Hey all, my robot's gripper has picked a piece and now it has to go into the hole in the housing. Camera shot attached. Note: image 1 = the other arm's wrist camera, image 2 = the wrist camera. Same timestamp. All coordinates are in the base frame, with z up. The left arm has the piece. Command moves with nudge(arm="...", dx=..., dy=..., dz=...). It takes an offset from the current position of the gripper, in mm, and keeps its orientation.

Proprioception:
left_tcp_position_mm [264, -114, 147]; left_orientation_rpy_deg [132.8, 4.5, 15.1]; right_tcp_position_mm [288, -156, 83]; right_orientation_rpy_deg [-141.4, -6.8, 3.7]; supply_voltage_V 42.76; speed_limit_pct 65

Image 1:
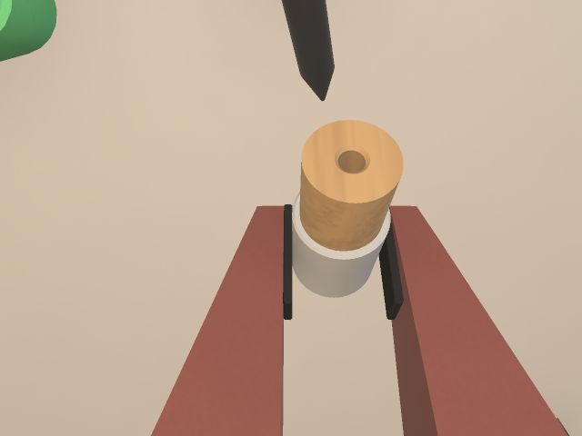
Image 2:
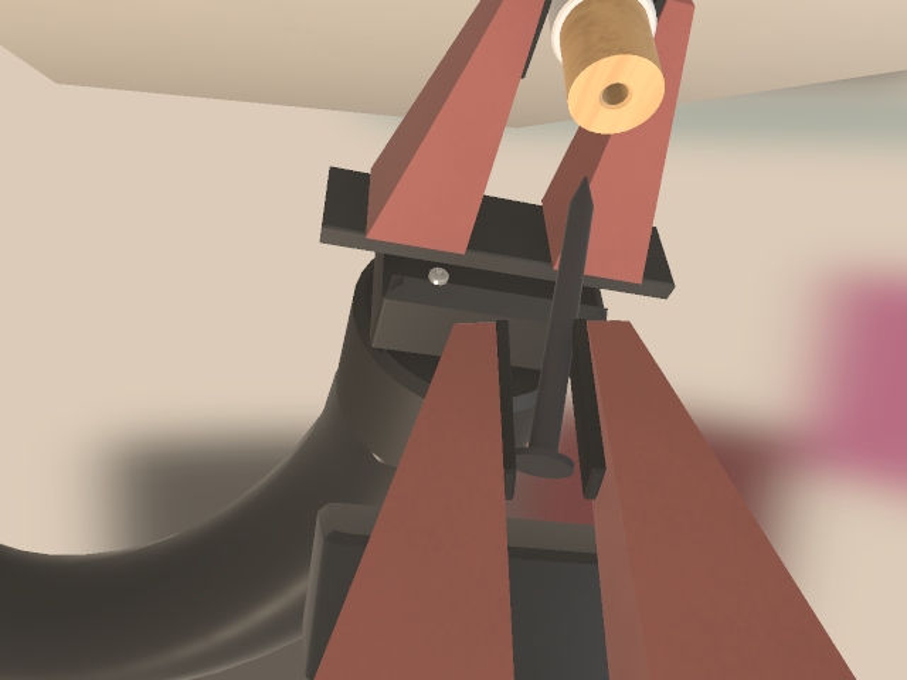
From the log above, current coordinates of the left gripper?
[264, -114, 147]
